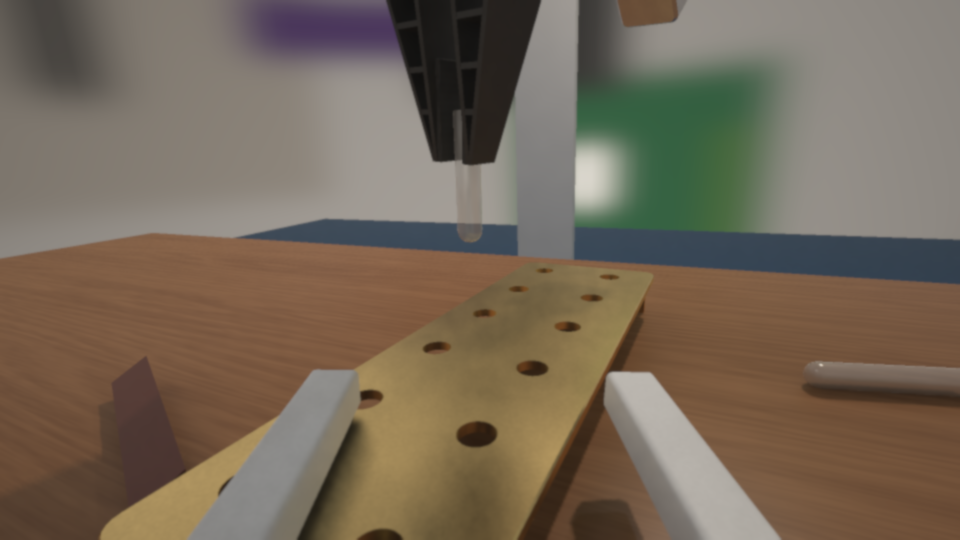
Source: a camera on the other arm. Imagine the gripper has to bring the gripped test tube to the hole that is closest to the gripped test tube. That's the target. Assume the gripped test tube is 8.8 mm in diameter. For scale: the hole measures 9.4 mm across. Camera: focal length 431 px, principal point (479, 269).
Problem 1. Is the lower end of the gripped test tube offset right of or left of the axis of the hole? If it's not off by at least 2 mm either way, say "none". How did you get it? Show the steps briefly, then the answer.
Lower end at (470, 241), hole at (484, 313)
Gap along the axis ≈ 29.6 mm
Pushed straight in, it lands at (473, 318)
Its miss has a component of 10.8 px left
Scale that way ≈ 2.6 px/mm
Offset = 10.8 / 2.6 = 4.2 mm
So: Left
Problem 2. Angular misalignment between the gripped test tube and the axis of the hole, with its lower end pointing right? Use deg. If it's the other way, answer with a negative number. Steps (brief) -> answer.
Lower end at (470, 241)
20 mm back along its center line: (468, 185)
If it were straight, that would be at (467, 185)
The difference has a component of 0.9 px right
At about 2.87 px/mm, that's 0.9 / 2.87 = 0.3 mm
Its rear end leans asin(0.3 / 20) = 1° that way, so its lower end points left
So: -1
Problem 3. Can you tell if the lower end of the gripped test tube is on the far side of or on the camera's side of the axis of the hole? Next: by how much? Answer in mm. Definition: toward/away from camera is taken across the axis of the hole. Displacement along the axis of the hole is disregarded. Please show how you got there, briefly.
Lower end at (470, 241), hole at (484, 313)
Gap along the axis ≈ 29.6 mm
Pushed straight in, it lands at (473, 318)
Its miss has a component of 4.7 px towards the camera
Scale that way ≈ 0.96 px/mm
Offset = 4.7 / 0.96 = 4.9 mm
So: 4.9 mm to the camera's side
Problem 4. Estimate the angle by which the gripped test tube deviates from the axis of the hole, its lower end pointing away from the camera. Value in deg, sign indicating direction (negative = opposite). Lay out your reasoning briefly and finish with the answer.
If it were straight, the gripped test tube would be seen about 79° from end-on
It's seen about 79° from end-on
Its rear end leans 79 - 79 = 0°
So: 0
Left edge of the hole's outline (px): (472, 313)
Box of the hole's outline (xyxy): [472, 309, 496, 317]
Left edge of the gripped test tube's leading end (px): (464, 241)
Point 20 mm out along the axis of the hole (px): (482, 263)
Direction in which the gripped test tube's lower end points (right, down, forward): [0.03, 0.97, 0.26]
